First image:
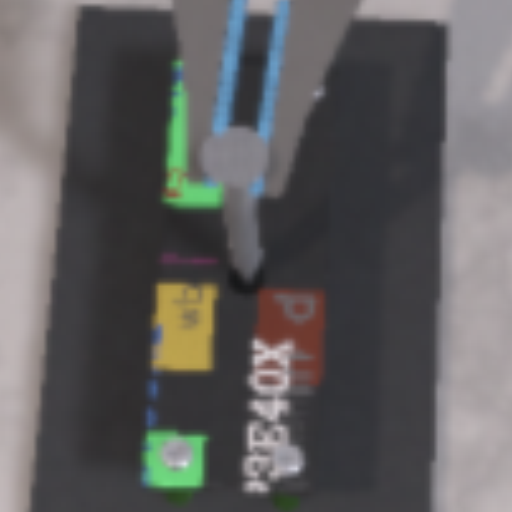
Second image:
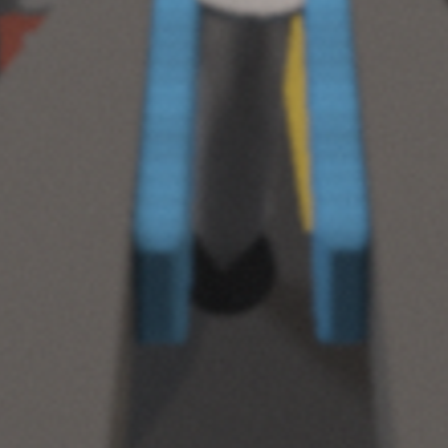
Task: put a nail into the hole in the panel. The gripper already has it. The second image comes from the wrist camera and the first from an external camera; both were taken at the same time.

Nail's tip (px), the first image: (247, 279)
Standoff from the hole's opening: 0.2 mm
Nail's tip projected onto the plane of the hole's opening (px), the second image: (223, 264)
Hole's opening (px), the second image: (226, 266)
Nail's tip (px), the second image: (223, 263)
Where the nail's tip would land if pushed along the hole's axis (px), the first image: (247, 279)
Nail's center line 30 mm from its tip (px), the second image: (245, 27)

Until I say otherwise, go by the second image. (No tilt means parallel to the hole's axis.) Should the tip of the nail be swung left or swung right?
It should be swung right.

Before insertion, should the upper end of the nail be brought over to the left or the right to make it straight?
left
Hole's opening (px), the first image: (246, 278)

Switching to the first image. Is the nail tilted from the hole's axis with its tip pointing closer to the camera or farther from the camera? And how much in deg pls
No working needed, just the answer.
Closer, 0.6°

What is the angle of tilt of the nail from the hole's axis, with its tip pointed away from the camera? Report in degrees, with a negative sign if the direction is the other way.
-0.6
